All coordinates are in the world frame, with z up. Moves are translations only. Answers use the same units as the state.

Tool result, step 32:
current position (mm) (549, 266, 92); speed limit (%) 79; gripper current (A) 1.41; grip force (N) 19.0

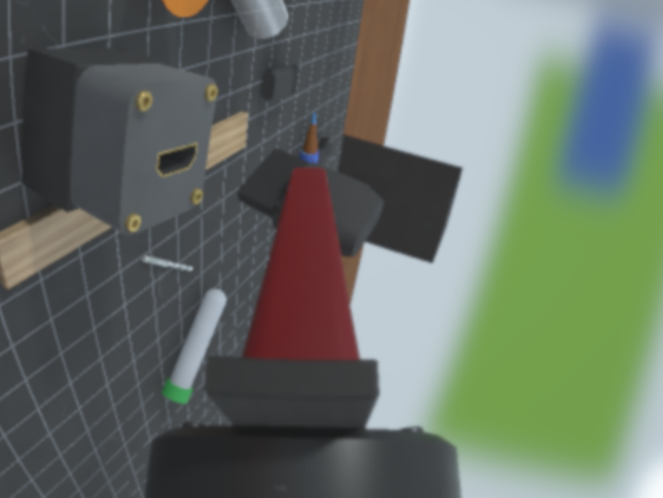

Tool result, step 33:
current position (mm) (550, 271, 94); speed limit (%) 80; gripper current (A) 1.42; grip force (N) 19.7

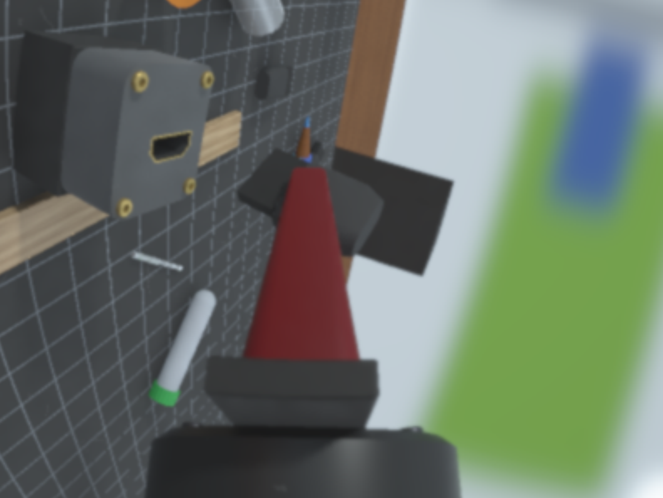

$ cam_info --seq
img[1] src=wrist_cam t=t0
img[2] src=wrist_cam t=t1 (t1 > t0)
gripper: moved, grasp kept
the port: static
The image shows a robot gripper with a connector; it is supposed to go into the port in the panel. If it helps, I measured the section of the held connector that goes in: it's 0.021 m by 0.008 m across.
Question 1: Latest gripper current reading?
1.42 A
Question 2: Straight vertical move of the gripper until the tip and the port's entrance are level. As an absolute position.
(550, 271, 58)
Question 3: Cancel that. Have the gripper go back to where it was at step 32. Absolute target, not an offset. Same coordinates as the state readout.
(549, 266, 92)
